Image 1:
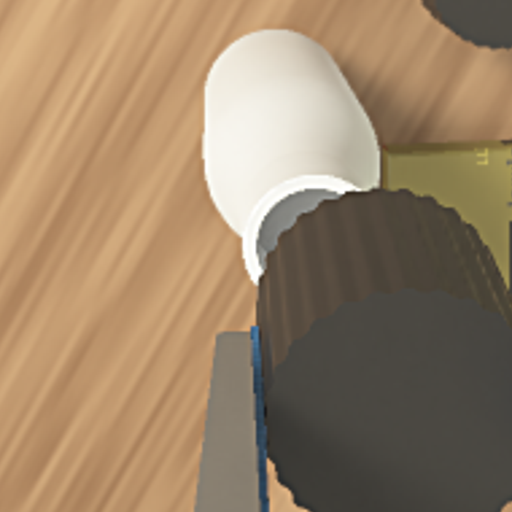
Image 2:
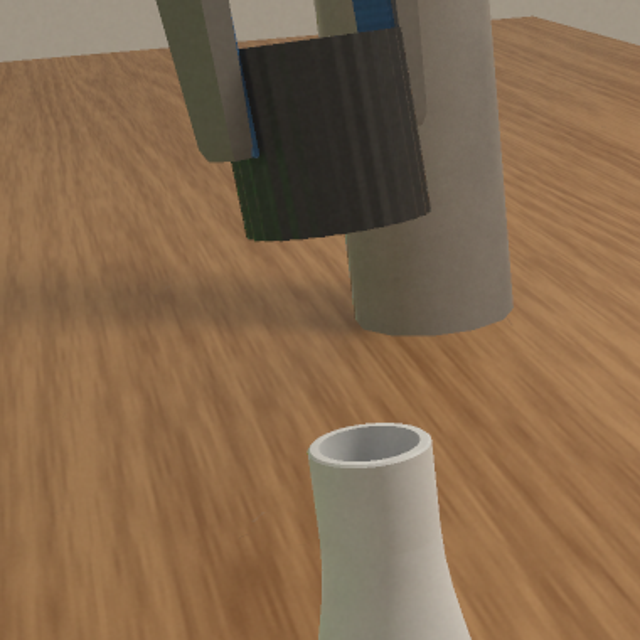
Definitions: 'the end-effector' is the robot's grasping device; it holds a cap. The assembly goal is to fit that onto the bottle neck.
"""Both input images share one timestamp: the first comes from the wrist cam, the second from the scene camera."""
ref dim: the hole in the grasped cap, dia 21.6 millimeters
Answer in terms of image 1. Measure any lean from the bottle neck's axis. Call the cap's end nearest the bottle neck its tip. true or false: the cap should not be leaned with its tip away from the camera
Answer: false
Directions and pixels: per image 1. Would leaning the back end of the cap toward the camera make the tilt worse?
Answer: No
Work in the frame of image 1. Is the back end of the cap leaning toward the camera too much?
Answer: No
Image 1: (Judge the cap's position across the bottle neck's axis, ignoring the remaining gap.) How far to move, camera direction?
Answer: 2.8 mm away from the camera.
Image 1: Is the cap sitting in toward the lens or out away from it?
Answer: in
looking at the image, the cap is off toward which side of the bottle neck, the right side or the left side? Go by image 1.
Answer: the right side
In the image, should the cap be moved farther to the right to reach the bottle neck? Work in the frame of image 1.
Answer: No
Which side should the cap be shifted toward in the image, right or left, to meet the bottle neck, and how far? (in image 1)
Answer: Left, 5.2 mm
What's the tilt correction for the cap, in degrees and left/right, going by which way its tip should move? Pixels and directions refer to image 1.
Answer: 3° left
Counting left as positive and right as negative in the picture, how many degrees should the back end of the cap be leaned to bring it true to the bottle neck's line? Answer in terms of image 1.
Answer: -3°
